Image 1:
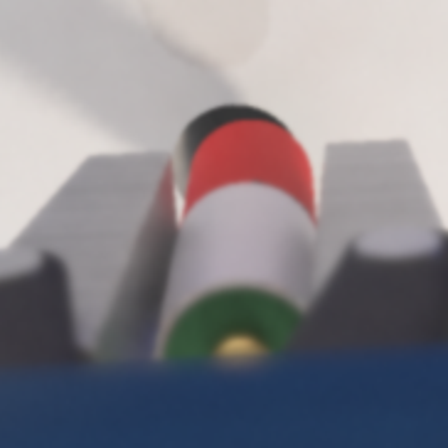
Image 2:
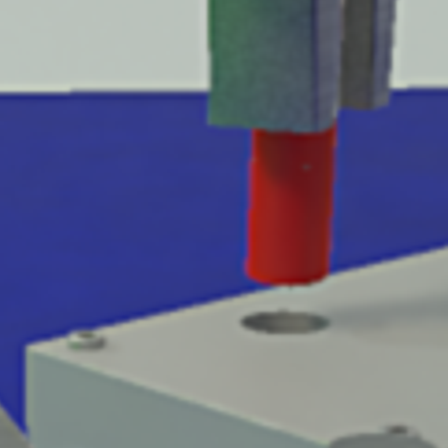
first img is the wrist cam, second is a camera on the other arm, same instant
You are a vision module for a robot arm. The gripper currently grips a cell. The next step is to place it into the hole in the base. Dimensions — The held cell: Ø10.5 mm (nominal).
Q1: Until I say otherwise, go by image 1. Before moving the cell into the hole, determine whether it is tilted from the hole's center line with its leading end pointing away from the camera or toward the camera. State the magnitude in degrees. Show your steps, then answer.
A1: Leading end at (251,178)
30 mm back along its center line: (245,288)
If it were straight, that would be at (221,306)
The difference has a component of 22.4 px toward the camera
At about 13.58 px/mm, that's 22.4 / 13.58 = 1.6 mm
Its back end leans asin(1.6 / 30) = 3° that way, so its leading end points away from the camera
Answer: away, 3°
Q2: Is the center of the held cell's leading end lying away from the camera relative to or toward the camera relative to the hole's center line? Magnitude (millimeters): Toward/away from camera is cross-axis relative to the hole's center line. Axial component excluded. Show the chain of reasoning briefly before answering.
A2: Image 1: leading end at (251,178), hole at (237,167)
Image 2: leading end at (287,275), hole at (285,322)
Let g be the gap along the axis, d the offset away from image 1's camera, and s the offset to the right in image 1
s ≈ 1.4 mm
In image 1 it looks 0.6 mm out along the axis: 0.3 g + 0.95 d - 0.02 s = 0.6
In image 2 it looks 6.1 mm out along the axis: 0.96 g + 0.18 d - 0.2 s = 6.1
Solving: g = 6.9 mm, d = -1.5 mm
Answer: toward, 1.5 mm
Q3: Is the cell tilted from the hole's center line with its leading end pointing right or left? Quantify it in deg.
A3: left, 2°
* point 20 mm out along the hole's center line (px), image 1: (218,240)
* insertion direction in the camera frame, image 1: [-0.06, -0.31, 0.95]
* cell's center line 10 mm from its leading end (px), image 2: (290,202)
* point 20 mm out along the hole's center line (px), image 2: (289,173)
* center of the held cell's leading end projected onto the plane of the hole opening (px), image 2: (286,326)
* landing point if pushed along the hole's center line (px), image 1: (257,156)
